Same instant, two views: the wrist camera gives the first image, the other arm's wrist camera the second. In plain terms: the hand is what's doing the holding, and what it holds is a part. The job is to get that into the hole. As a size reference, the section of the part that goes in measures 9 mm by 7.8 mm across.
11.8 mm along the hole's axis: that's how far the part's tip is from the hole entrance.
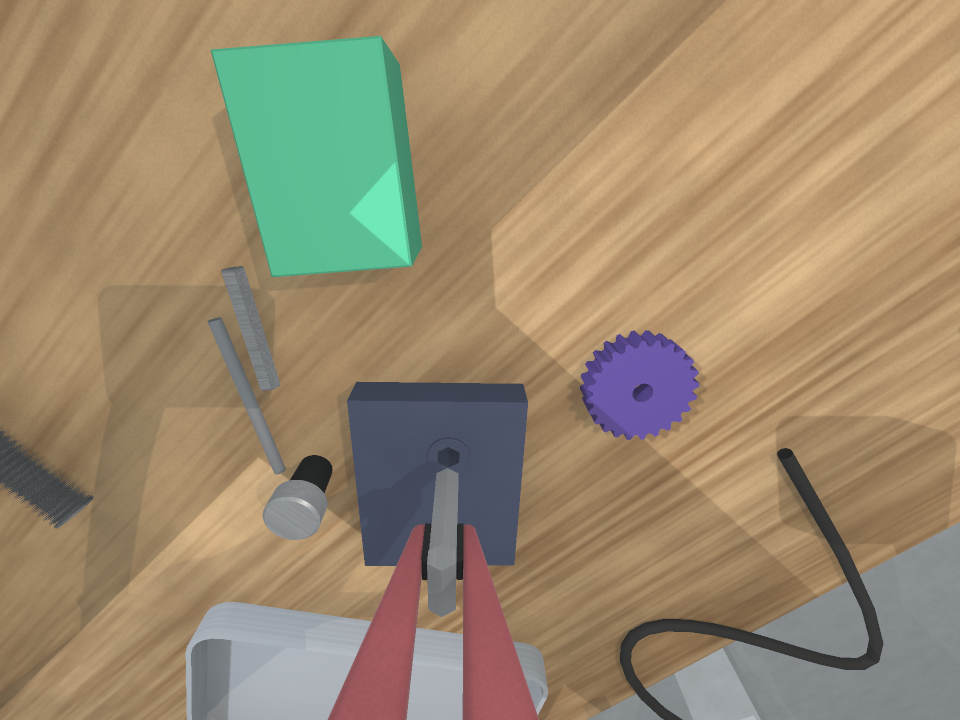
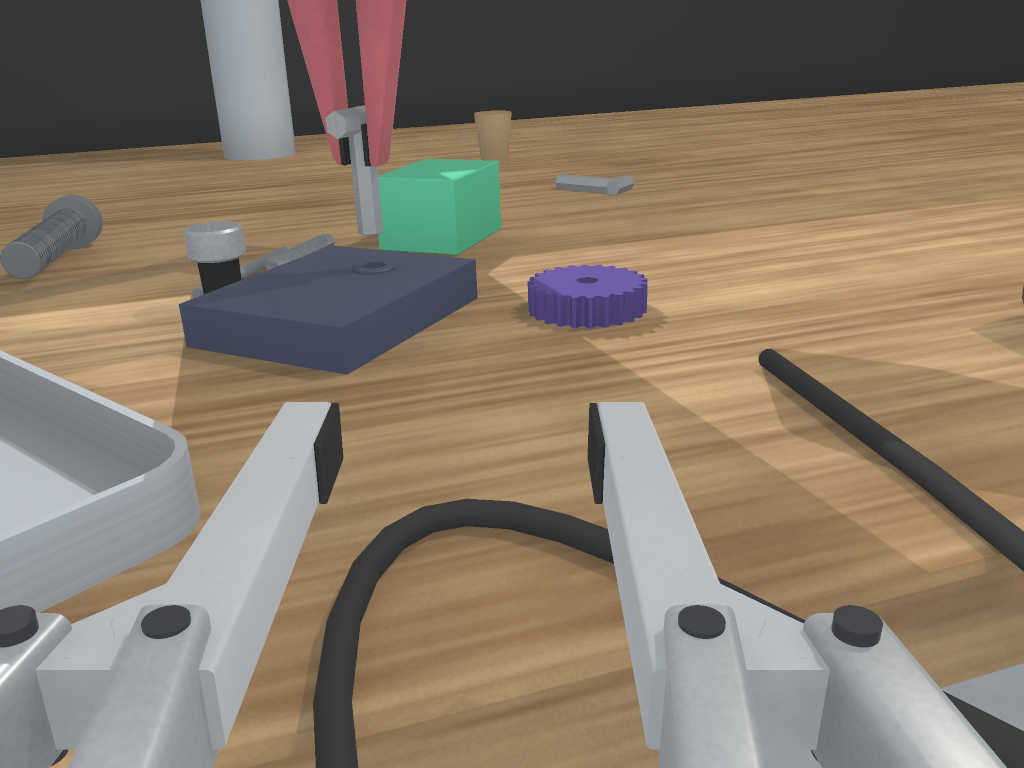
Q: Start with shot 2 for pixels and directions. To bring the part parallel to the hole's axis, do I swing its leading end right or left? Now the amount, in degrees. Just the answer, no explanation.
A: 0°
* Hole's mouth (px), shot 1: [448, 457]
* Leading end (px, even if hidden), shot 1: [447, 477]
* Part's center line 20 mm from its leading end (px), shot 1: [445, 518]
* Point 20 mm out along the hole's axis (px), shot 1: [446, 493]
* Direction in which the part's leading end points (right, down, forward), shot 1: [-0.03, -0.41, 0.91]
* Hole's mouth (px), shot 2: [373, 265]
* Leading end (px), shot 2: [370, 233]
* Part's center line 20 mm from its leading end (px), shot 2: [365, 176]
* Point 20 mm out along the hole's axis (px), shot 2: [368, 210]
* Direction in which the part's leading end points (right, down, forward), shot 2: [0.03, 0.92, 0.38]
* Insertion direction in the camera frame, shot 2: [0.03, 0.92, 0.39]
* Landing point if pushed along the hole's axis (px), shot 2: [373, 265]
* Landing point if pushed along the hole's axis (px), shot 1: [448, 457]
